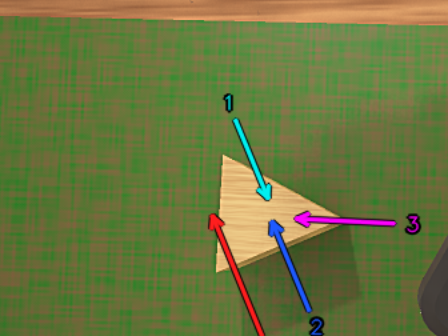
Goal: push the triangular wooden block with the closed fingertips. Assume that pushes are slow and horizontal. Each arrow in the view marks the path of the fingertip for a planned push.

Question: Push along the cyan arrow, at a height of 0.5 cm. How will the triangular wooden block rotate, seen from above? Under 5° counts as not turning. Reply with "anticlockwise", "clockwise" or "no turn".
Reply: anticlockwise
